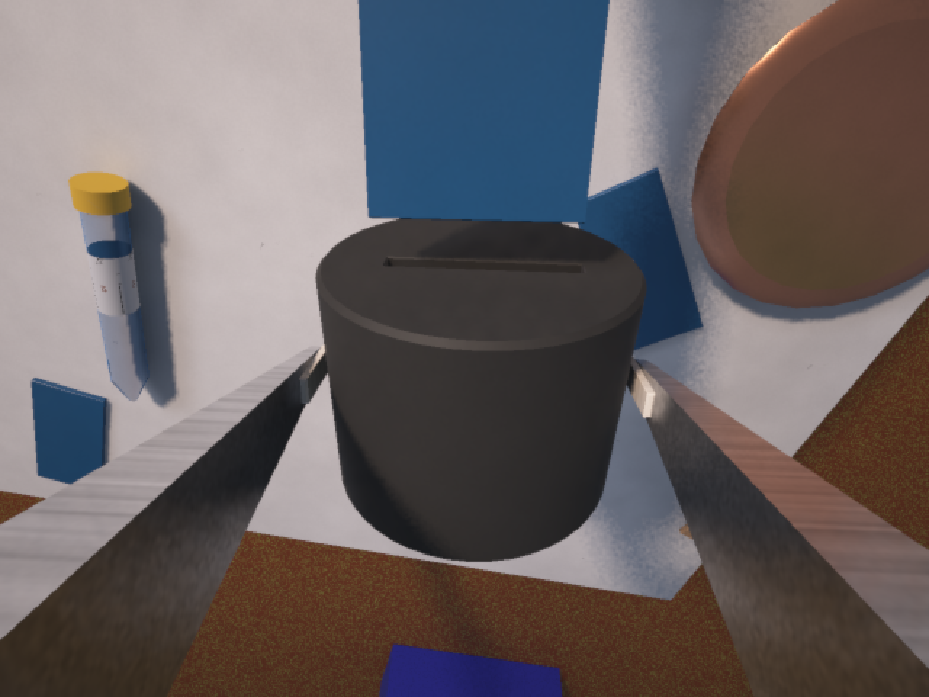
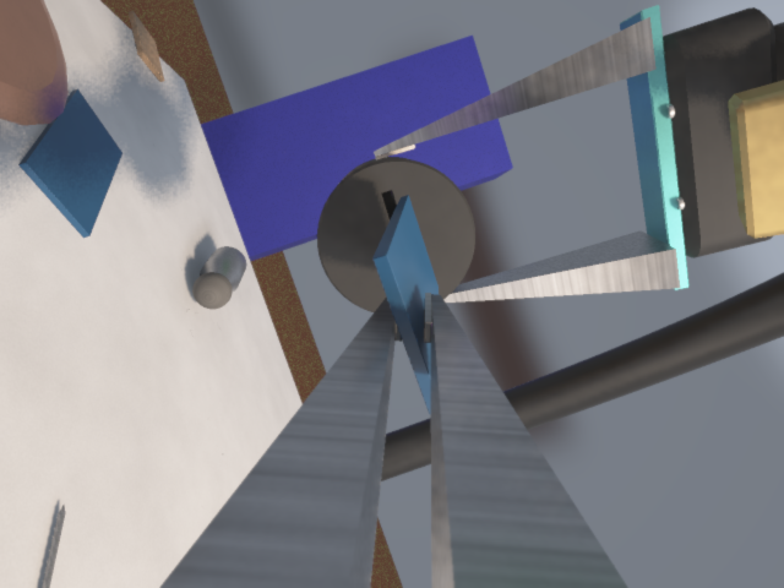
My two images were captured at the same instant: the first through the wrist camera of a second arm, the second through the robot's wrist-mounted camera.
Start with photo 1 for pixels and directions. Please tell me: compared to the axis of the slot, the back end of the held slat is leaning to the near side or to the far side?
Far side

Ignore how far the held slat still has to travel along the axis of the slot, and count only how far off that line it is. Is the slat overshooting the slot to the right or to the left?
left

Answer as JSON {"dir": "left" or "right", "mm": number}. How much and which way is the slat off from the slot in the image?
{"dir": "left", "mm": 2}

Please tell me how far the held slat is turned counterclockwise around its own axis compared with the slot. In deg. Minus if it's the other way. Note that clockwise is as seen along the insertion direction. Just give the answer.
2

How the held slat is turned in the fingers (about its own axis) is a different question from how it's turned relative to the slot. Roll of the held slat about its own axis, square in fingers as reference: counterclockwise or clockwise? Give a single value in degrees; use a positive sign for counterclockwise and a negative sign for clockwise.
21

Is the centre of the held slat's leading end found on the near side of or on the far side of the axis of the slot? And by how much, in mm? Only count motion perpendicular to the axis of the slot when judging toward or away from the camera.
6 mm to the near side

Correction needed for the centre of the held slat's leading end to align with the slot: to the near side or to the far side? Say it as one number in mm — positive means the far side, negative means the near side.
6
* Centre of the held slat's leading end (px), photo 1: (476, 219)
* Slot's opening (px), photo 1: (484, 264)
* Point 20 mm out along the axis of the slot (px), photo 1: (489, 154)
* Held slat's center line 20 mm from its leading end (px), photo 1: (480, 88)
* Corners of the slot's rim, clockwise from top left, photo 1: (388, 257), (581, 263), (585, 272), (384, 265)
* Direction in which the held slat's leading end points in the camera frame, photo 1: [-0.02, 0.92, 0.40]
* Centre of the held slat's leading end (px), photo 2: (420, 243)
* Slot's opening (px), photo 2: (400, 238)
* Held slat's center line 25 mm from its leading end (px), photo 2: (418, 262)
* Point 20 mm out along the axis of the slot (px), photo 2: (404, 249)
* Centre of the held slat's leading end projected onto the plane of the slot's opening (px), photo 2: (417, 238)
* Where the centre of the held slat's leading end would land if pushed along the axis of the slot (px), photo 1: (474, 278)

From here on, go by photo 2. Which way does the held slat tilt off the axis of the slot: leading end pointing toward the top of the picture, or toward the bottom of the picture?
Up

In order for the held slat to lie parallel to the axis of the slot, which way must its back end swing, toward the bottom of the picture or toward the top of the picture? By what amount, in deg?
2 deg up

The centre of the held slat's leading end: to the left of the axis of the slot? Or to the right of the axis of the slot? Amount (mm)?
6 mm right

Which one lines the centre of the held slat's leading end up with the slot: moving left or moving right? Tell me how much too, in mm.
6 mm left
